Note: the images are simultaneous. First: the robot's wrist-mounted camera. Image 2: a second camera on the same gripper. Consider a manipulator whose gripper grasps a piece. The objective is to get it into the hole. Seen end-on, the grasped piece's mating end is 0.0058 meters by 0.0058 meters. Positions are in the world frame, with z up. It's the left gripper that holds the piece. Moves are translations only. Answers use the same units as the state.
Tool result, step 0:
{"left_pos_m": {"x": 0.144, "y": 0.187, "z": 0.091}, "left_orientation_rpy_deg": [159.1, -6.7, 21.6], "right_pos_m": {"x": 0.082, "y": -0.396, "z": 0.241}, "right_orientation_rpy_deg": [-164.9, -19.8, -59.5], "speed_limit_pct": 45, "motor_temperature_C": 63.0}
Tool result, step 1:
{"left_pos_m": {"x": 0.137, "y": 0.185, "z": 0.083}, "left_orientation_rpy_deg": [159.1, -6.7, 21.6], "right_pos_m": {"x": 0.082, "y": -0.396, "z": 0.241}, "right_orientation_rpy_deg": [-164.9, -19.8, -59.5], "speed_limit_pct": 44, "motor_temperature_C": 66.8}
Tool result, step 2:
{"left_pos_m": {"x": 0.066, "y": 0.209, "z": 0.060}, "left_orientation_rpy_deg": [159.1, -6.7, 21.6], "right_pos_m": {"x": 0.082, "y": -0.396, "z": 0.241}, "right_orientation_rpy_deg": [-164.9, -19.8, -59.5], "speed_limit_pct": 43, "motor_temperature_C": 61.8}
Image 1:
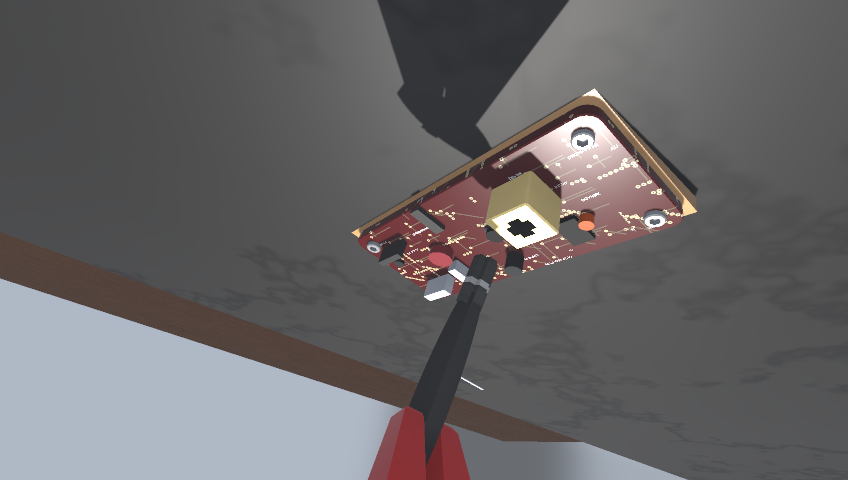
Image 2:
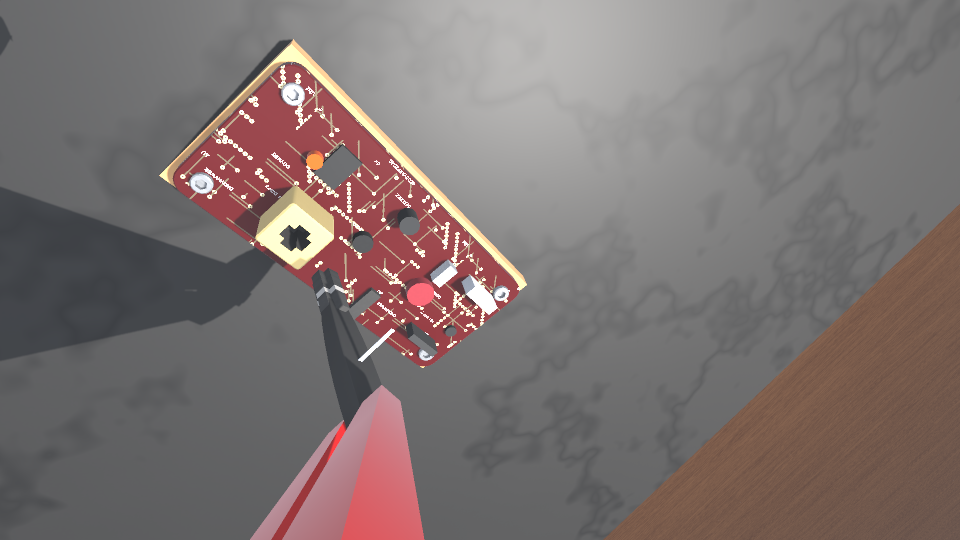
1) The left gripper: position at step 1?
{"x": 0.137, "y": 0.185, "z": 0.083}
